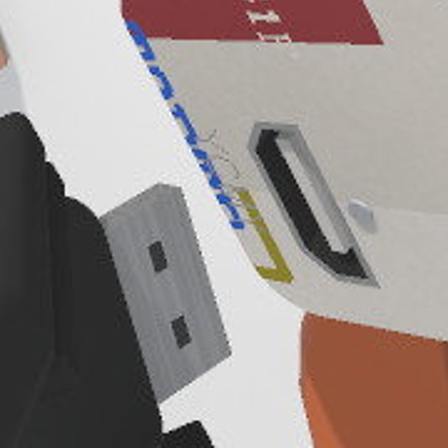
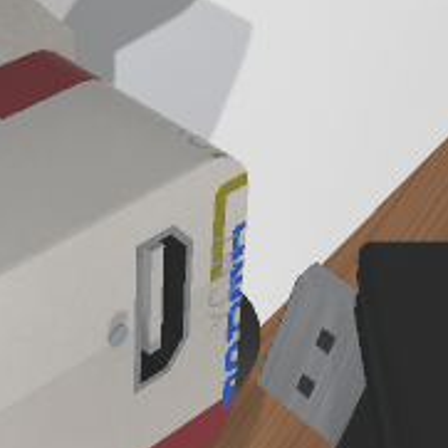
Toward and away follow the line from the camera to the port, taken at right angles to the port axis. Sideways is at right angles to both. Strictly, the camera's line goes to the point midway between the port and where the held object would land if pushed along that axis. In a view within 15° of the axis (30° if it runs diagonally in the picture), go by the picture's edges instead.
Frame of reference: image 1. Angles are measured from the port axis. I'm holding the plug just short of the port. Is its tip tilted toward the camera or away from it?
Away from the camera.
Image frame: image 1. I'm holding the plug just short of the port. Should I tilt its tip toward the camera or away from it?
Toward the camera.
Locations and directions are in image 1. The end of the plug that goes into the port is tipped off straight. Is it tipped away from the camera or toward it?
away
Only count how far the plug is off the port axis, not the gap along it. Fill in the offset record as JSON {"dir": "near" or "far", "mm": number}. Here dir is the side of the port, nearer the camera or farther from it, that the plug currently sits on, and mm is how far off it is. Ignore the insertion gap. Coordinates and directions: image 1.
{"dir": "far", "mm": 5.2}
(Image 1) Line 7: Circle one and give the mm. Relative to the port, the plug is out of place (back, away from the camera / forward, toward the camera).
Back, away from the camera, 5.2 mm
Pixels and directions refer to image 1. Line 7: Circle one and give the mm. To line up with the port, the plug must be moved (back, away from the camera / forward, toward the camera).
Forward, toward the camera, 5.2 mm
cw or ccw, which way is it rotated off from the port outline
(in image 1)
ccw
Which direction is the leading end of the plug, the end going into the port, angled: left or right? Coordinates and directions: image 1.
right
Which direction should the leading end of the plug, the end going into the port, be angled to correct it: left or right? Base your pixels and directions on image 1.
left
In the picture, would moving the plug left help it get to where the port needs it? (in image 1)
No
